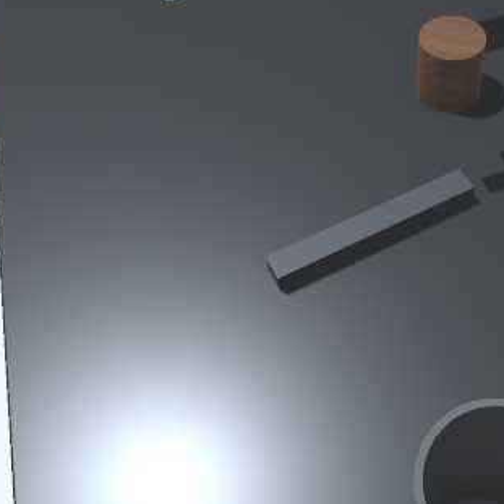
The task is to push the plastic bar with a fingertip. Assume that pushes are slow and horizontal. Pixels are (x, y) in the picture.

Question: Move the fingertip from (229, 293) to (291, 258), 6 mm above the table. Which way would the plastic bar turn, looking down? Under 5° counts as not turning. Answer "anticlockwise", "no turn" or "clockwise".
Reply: no turn
